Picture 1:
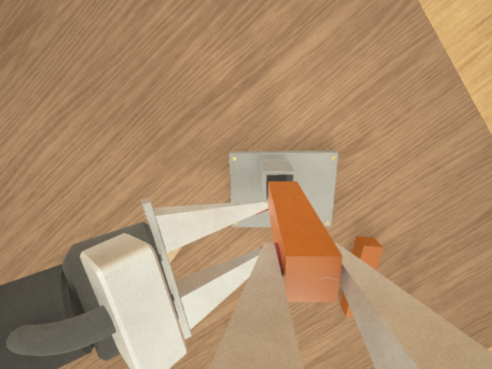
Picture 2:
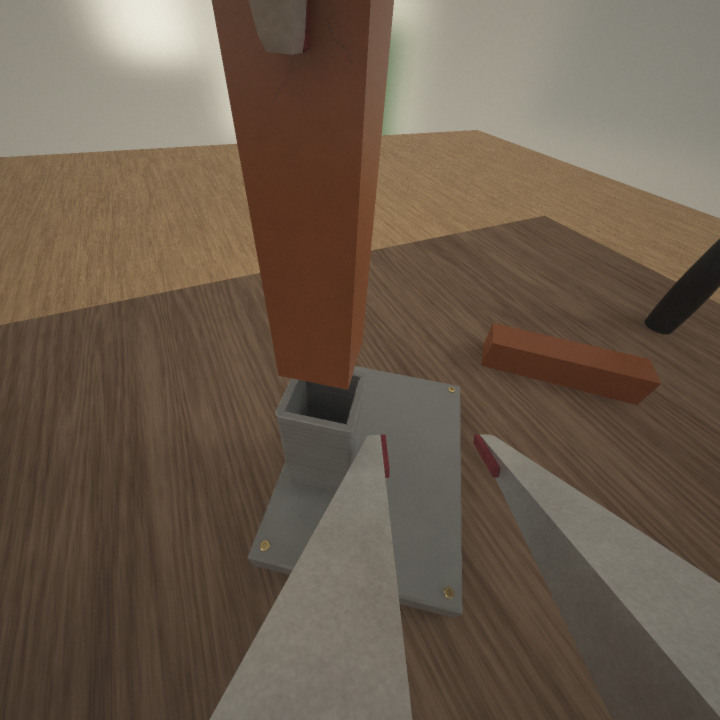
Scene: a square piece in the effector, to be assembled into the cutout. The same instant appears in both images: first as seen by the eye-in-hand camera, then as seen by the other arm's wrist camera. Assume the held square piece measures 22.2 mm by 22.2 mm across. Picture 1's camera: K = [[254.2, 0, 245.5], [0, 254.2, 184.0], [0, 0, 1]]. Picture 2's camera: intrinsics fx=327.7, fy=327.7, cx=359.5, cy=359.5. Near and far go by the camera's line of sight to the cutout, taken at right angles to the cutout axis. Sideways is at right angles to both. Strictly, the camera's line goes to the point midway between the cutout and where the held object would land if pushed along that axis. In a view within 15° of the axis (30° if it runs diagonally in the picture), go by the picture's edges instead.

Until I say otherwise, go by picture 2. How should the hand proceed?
It's lined up and straight, so slide it straight in.

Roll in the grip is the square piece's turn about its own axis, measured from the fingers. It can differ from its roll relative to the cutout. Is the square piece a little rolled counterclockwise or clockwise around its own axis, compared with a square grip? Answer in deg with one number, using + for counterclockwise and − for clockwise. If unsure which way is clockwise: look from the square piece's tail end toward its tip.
0
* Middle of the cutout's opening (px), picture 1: (279, 187)
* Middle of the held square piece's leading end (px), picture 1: (282, 194)
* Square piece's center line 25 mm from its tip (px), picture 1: (286, 207)
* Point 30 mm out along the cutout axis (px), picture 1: (284, 200)
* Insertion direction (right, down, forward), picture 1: [0.01, -0.30, 0.95]
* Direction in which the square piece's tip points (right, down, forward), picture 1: [0.01, -0.30, 0.95]
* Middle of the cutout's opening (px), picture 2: (323, 392)
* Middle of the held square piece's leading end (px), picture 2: (323, 357)
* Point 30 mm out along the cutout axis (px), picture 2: (322, 331)
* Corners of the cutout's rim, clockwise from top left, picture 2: (304, 365), (359, 375), (346, 423), (284, 410)
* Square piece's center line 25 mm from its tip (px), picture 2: (321, 294)
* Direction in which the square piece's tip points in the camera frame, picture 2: [-0.06, 0.69, 0.72]
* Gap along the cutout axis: 19 mm
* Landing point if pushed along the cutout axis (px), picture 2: (323, 392)
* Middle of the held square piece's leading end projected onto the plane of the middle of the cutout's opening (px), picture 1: (279, 187)
